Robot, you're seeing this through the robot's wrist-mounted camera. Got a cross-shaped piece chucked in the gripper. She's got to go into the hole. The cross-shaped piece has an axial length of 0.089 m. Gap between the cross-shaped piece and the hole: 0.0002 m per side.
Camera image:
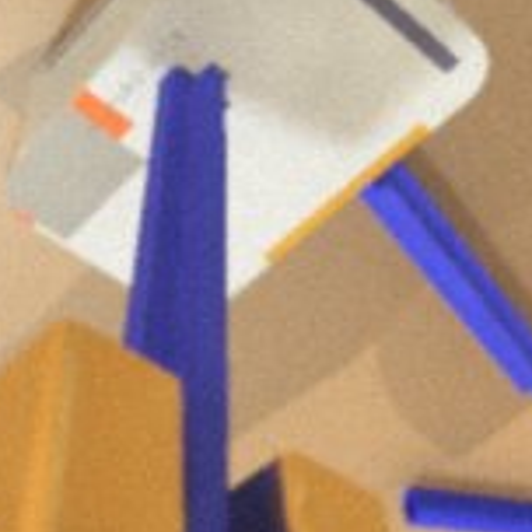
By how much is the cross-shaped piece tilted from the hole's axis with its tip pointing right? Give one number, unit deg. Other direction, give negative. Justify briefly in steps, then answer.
Tip at (192, 94)
50 mm back along its center line: (179, 303)
If it were straight, that would be at (203, 305)
The difference has a component of 24.0 px left
At about 8.39 px/mm, that's 24.0 / 8.39 = 2.9 mm
Its rear end leans asin(2.9 / 50) = 3° that way, so its tip points right
=> +3
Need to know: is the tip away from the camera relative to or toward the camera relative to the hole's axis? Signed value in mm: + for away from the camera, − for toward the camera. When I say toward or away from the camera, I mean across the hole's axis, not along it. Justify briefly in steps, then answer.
Tip at (192, 94), hole at (198, 92)
Gap along the axis ≈ 2.5 mm
Pushed straight in, it lands at (192, 87)
Its miss has a component of 4.9 px toward the camera
Scale that way ≈ 4.97 px/mm
Offset = 4.9 / 4.97 = 1.0 mm
=> -1.0
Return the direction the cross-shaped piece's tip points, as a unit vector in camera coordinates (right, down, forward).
[0.05, -0.50, 0.86]
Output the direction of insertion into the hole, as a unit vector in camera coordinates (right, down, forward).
[-0.01, -0.51, 0.86]
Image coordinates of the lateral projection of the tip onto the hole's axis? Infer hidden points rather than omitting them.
(198, 99)
